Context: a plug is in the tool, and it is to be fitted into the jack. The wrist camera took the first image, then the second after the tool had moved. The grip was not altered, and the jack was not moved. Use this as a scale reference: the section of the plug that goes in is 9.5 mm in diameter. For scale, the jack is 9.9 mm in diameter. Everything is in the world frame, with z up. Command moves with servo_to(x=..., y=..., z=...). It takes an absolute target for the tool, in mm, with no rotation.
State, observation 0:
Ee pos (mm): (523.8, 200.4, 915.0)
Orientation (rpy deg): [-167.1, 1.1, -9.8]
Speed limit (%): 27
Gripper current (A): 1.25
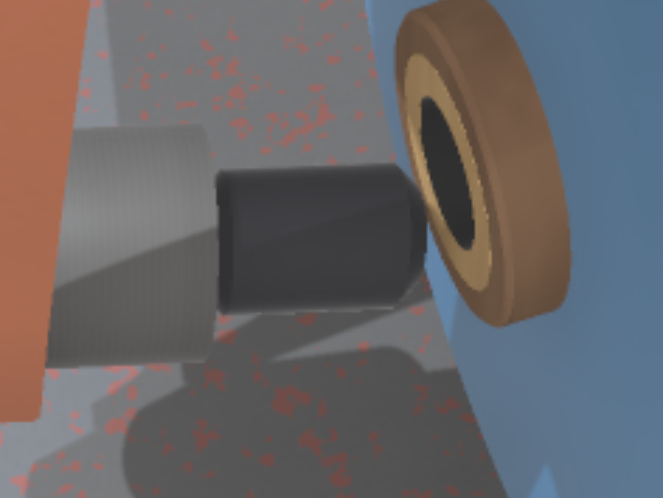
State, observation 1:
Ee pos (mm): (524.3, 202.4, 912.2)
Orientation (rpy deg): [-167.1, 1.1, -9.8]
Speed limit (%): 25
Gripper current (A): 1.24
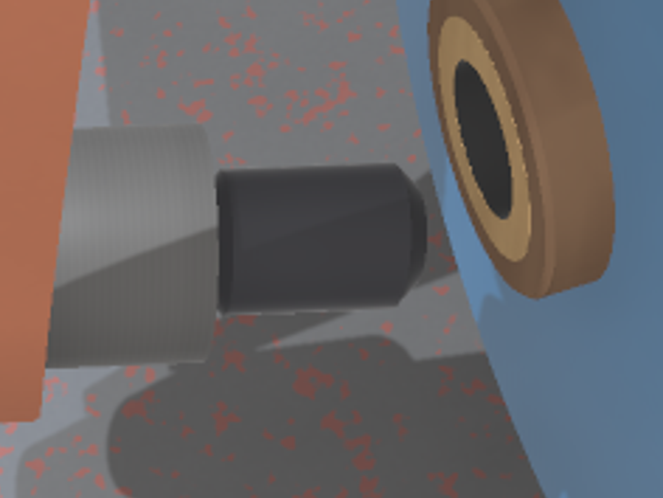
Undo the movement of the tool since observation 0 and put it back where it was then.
servo_to(x=523.8, y=200.4, z=915.0)

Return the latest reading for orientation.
[-167.1, 1.1, -9.8]
